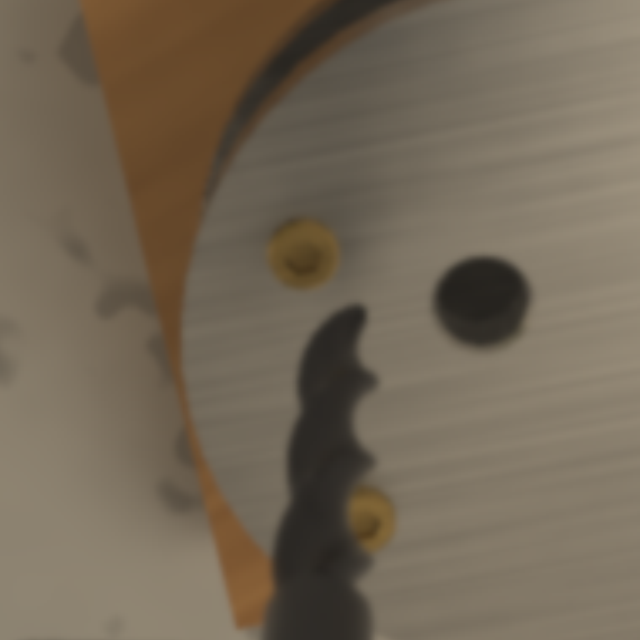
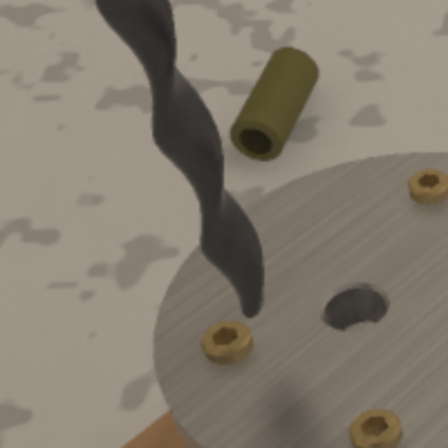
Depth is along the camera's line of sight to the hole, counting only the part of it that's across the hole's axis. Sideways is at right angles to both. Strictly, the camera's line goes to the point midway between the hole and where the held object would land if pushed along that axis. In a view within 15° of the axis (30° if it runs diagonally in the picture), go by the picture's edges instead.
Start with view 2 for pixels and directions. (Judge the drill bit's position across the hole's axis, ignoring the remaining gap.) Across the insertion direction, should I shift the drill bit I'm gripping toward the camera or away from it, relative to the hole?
I should shift it away from the camera.
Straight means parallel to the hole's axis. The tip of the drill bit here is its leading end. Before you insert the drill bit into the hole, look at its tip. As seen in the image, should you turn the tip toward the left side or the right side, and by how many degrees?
The left side, 2 degrees
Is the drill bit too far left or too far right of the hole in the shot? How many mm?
Left, 9.9 mm
